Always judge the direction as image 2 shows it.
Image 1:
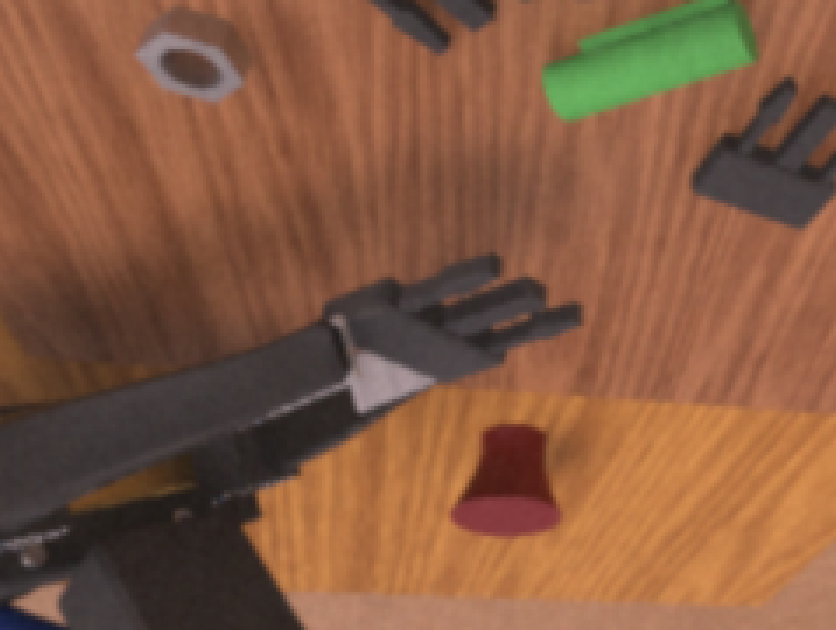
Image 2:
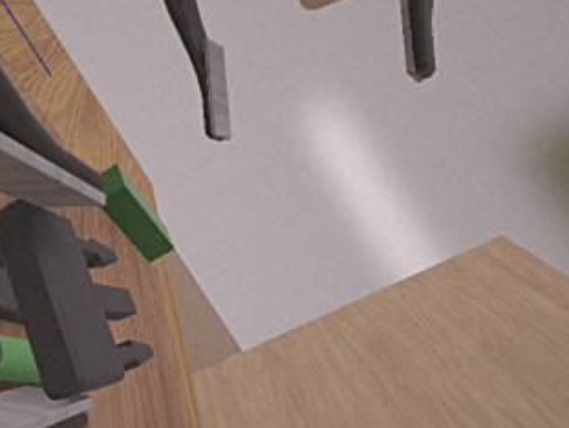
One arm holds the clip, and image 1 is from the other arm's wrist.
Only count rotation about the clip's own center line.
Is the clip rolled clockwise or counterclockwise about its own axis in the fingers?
Counterclockwise
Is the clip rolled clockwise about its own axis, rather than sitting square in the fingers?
No
